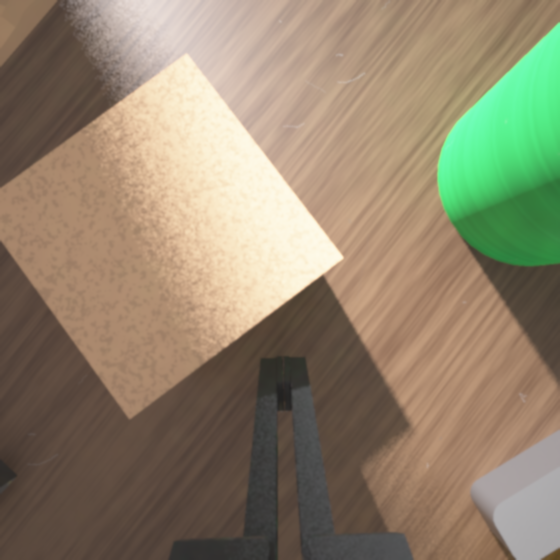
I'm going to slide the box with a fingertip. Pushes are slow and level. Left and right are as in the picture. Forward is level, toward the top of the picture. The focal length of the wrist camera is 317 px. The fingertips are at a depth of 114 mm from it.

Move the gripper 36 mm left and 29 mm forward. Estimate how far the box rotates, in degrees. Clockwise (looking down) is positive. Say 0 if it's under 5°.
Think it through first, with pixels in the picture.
The push goes from [283, 369] to [185, 288].
In the picture, it goes mostly left.
The center of mass is at [185, 245]. Projected to the push's height, it's at [195, 250].
The push's line passes below the center of mass.
Pushing left, below the center of mass, turns it clockwise.
Answer: 25

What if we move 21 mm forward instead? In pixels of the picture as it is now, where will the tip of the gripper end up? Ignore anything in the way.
[283, 309]
